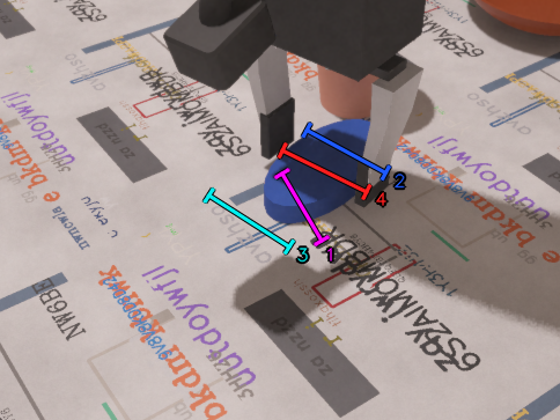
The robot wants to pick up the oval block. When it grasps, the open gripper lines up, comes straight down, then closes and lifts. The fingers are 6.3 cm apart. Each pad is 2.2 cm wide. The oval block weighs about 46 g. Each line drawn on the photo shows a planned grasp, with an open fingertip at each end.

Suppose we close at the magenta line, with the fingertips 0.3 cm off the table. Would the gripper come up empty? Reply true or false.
true
